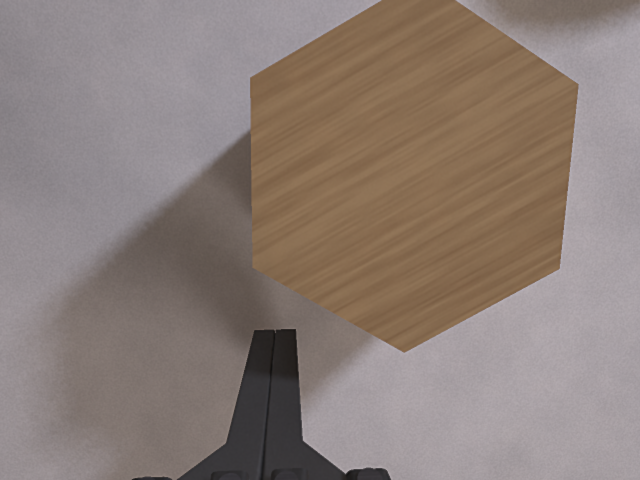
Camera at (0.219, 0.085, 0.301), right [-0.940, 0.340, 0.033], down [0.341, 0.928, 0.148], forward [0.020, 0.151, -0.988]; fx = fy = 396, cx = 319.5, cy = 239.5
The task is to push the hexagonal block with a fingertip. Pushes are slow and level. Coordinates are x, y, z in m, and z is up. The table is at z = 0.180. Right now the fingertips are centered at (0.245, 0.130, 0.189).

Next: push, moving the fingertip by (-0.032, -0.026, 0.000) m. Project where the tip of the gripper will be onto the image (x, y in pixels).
(350, 236)

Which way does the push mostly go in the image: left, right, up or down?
up

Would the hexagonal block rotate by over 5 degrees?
No
